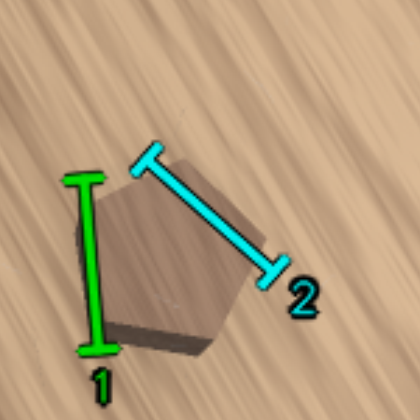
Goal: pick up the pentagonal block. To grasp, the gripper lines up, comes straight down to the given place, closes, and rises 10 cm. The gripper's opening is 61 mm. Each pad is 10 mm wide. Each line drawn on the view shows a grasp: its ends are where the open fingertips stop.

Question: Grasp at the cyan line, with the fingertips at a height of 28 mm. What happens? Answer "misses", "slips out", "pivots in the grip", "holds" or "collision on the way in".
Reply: holds
